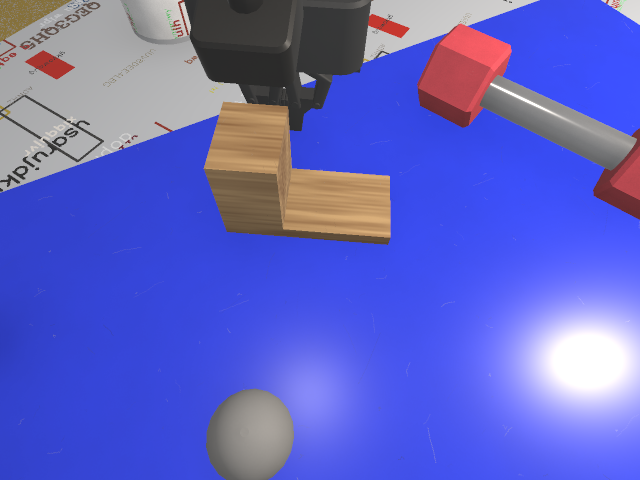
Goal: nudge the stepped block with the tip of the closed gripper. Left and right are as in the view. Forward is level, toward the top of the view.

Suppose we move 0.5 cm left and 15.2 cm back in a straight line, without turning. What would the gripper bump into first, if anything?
The stepped block
